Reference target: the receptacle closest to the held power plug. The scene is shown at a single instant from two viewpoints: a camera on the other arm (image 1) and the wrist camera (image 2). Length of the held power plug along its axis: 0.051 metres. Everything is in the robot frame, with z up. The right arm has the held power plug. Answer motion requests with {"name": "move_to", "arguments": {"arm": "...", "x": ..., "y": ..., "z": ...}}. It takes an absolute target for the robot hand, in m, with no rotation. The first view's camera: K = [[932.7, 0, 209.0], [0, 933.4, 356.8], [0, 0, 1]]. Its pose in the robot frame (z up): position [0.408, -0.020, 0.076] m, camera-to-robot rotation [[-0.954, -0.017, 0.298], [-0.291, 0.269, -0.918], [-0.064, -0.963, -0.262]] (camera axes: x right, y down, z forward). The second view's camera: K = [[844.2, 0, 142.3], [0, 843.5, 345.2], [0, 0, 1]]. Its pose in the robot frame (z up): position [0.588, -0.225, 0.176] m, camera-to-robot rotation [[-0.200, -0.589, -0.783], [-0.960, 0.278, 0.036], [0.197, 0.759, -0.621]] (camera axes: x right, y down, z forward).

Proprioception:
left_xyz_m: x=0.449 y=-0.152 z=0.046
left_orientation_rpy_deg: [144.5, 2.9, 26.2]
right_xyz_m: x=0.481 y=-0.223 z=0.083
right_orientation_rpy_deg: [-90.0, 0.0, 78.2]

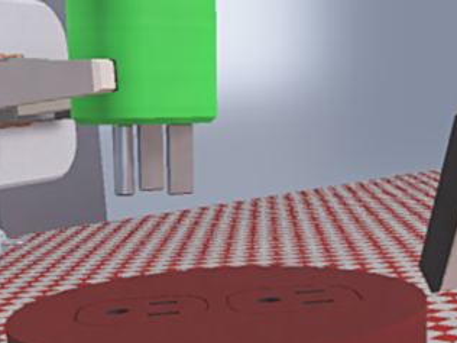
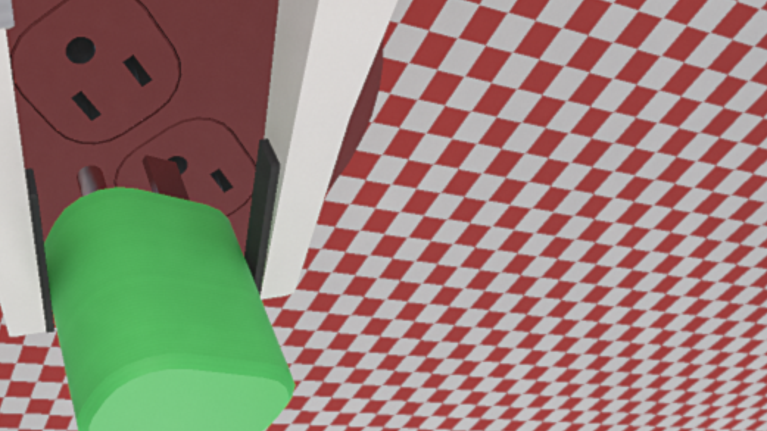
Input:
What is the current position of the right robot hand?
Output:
x=0.481 y=-0.223 z=0.083
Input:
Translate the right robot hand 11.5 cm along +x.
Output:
{"name": "move_to", "arguments": {"arm": "right", "x": 0.596, "y": -0.223, "z": 0.083}}
